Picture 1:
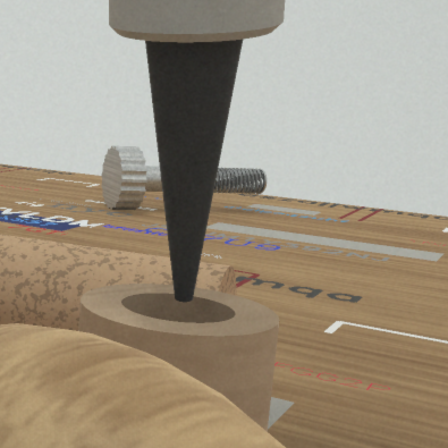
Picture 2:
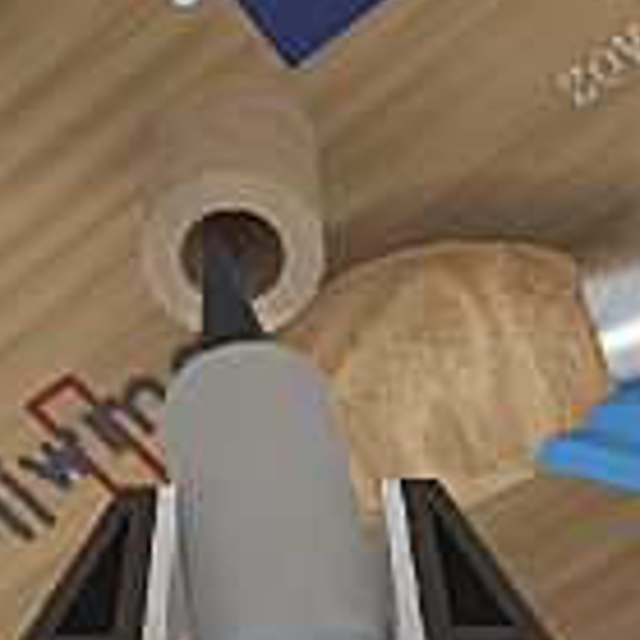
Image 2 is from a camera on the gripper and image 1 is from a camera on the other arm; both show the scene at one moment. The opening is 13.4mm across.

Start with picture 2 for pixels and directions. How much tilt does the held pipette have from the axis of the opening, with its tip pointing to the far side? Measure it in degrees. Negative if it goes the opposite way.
-7
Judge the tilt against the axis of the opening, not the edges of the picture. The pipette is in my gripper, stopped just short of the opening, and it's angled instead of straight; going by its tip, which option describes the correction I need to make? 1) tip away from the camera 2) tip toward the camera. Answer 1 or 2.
1
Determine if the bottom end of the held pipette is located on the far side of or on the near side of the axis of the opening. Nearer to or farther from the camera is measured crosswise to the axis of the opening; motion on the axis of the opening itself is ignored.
Near side
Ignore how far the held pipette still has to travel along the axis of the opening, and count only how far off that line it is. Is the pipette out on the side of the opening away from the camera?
No
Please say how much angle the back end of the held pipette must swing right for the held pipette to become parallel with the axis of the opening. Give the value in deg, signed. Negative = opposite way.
-8
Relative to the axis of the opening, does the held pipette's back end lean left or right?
Right
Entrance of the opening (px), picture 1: (177, 307)
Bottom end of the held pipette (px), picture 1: (183, 298)
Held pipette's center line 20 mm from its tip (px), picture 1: (189, 142)
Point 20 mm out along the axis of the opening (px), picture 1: (192, 142)
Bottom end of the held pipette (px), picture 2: (213, 241)
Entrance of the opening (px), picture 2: (232, 256)
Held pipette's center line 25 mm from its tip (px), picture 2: (236, 361)
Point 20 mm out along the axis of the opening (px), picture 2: (231, 332)
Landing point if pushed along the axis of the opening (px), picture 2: (213, 240)
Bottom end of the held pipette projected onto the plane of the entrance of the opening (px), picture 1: (183, 301)
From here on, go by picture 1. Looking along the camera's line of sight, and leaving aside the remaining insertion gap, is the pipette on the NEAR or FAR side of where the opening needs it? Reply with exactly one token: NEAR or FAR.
FAR
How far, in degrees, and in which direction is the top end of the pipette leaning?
3° to the left
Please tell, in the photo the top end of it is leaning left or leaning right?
left
